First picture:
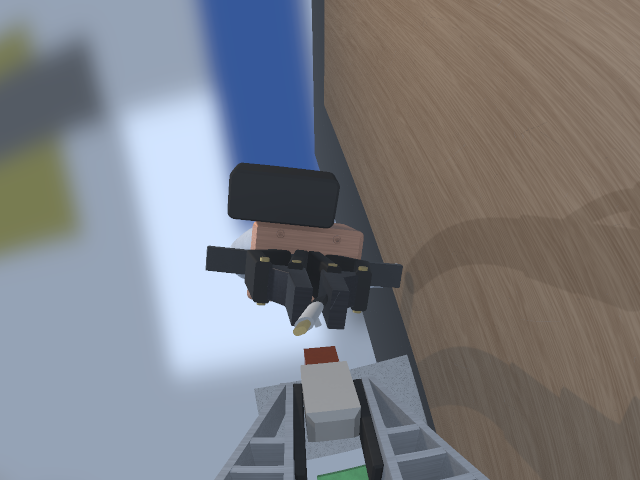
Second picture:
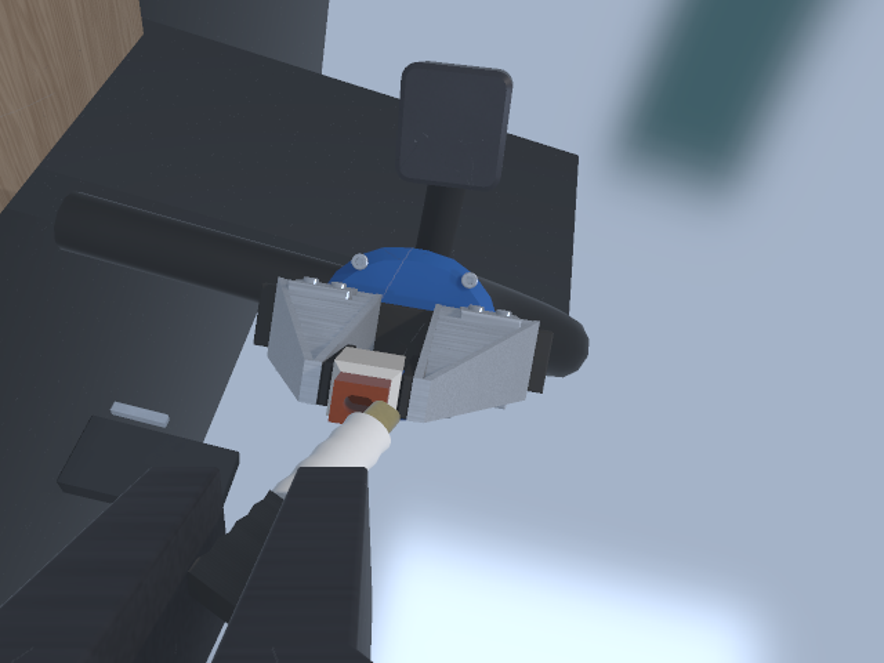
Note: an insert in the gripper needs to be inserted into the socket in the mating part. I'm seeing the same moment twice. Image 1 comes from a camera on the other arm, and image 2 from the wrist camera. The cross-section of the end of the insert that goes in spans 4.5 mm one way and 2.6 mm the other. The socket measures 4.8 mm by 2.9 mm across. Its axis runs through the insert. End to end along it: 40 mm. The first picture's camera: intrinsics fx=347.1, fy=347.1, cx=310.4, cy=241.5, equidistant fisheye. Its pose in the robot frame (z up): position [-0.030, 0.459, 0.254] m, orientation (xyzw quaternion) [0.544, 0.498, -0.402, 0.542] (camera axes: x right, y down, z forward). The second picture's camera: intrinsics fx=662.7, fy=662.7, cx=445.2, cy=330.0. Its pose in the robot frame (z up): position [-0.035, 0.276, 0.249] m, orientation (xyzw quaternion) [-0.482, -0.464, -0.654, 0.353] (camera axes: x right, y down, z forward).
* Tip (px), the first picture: (299,331)
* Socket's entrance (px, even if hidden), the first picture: (319,357)
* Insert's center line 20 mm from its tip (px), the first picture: (312,312)
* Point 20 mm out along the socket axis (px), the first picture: (312,321)
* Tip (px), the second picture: (386,412)
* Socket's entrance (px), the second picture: (358,405)
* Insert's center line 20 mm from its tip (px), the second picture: (322,481)
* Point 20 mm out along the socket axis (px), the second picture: (342,440)
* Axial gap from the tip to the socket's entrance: 11 mm
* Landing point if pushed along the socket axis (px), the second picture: (390,396)
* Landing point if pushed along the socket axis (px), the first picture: (302,352)

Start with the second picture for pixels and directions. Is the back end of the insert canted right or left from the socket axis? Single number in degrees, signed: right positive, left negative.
-18

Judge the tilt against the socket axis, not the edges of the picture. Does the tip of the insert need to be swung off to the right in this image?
No.

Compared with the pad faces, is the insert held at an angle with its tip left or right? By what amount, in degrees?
16° right

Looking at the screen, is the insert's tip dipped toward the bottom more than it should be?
No

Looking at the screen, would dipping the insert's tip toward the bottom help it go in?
Yes

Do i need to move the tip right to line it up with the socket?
No

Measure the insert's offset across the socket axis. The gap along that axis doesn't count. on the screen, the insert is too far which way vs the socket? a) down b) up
b

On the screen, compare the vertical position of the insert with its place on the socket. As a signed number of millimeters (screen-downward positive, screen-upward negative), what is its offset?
-1 mm

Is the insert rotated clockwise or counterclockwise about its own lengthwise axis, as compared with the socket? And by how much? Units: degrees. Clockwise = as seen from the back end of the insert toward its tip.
23° clockwise

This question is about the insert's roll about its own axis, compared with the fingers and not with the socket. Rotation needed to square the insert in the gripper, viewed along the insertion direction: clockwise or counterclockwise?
Counterclockwise

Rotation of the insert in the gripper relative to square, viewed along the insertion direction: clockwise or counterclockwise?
Clockwise
